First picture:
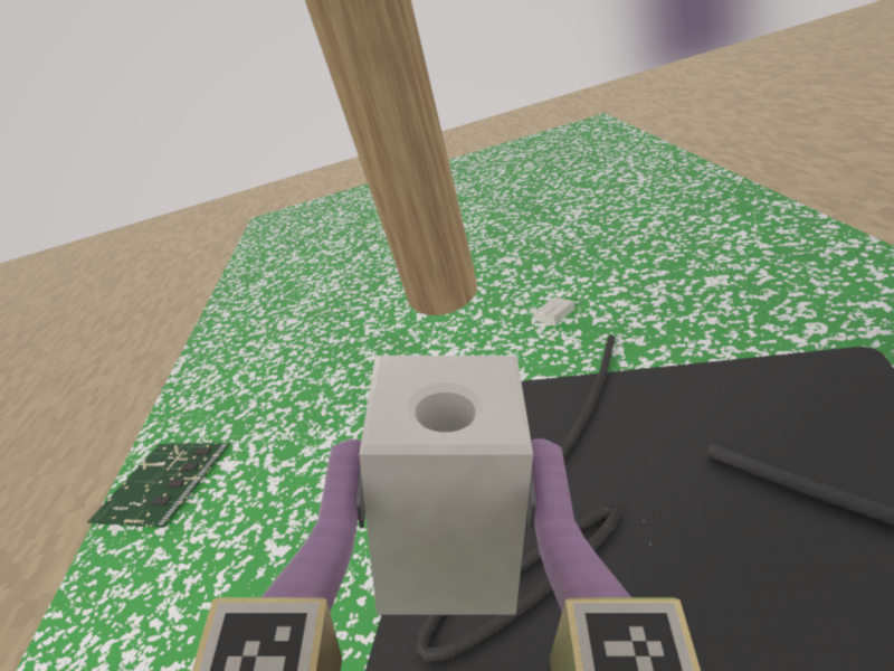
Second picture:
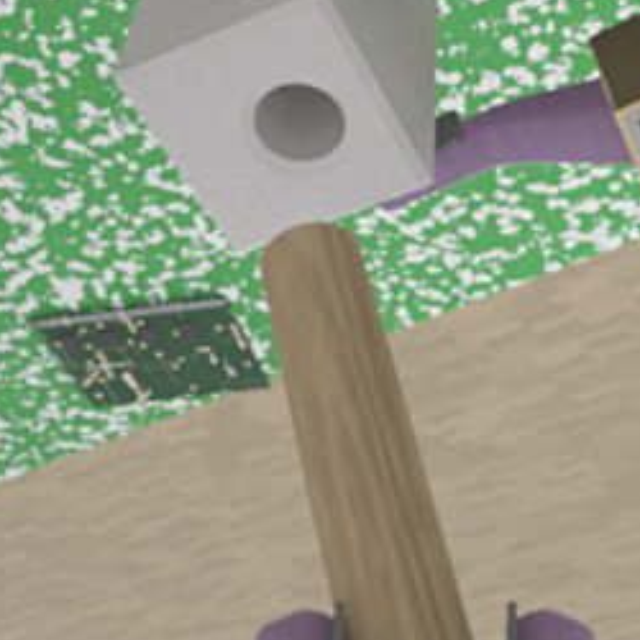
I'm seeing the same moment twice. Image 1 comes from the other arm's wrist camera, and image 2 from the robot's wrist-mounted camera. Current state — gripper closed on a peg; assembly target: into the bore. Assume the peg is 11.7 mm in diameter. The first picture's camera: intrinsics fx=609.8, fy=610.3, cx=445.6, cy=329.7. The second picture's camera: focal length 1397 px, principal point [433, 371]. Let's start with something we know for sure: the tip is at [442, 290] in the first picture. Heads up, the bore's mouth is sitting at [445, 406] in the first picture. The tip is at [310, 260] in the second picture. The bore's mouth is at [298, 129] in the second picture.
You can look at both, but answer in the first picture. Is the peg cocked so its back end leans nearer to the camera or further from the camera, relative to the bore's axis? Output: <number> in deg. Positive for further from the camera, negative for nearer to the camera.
-10
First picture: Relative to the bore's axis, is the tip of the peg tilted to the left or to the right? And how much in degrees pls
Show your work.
Tip at [442, 290]
30 mm back along its center line: [392, 118]
If it were straight, that would be at [441, 99]
The difference has a component of 47.8 px to the left
At about 7.51 px/mm, that's 47.8 / 7.51 = 6.4 mm
Its back end leans asin(6.4 / 30) = 12° that way, so its tip points to the right
So: Right, 12°
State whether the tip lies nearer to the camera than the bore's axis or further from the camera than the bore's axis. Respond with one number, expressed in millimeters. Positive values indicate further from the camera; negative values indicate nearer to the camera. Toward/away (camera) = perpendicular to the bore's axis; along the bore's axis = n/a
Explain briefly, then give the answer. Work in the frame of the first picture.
The first picture: tip at [442, 290], bore at [445, 406]
The second picture: tip at [310, 260], bore at [298, 129]
Let g be the gap along the axis, d the offset away from the first picture's camera, and s the offset to the right in the first picture
s ≈ -0.5 mm
In the first picture it looks 18.7 mm out along the axis: 0.76 g + 0.65 d = 18.7
In the second picture it looks 3.7 mm across the axis (right is positive): -0.81 d - 0.59 s = 3.7
Solving: g = 28.2 mm, d = -4.2 mm
So: -4.2
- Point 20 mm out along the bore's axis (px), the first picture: [445, 319]
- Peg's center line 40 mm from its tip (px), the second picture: [385, 554]
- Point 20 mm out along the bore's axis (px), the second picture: [283, 224]
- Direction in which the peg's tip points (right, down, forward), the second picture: [-0.23, -0.75, 0.62]
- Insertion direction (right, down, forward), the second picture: [0.02, -0.69, 0.73]
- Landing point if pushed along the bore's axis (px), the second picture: [329, 120]
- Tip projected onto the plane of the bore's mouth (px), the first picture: [442, 420]
